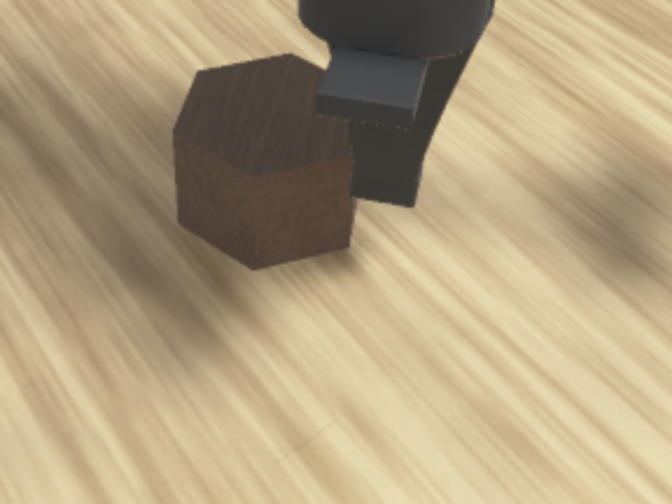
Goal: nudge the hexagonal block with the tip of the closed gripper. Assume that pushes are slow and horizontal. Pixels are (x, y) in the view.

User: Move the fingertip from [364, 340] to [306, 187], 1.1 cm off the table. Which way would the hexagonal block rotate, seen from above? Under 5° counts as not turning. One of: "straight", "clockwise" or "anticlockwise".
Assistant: anticlockwise
